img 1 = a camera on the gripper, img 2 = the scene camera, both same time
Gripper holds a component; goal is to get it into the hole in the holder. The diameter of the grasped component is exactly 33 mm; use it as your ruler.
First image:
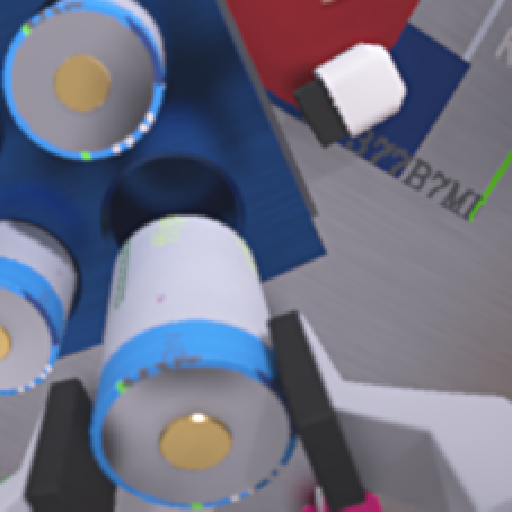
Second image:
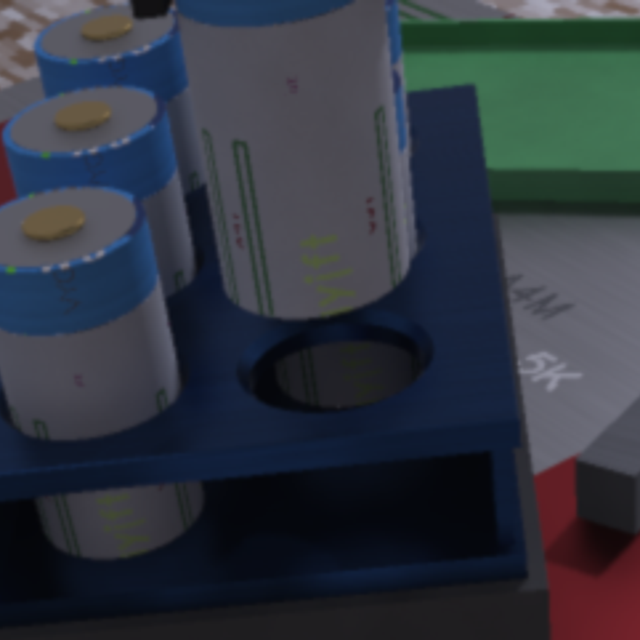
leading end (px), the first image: (184, 279)
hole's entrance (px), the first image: (172, 219)
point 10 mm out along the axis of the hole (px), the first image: (173, 234)
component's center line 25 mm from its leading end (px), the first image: (188, 332)
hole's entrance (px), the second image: (334, 358)
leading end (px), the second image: (316, 272)
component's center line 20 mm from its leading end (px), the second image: (301, 163)
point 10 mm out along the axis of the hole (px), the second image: (328, 310)
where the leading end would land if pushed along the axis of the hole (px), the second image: (331, 379)
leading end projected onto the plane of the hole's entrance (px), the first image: (182, 244)
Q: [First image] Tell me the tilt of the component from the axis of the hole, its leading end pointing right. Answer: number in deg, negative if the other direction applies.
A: 0.0
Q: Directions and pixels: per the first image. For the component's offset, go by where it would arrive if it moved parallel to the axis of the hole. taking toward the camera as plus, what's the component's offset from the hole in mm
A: -7 mm
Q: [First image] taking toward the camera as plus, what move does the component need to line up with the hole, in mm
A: +7 mm
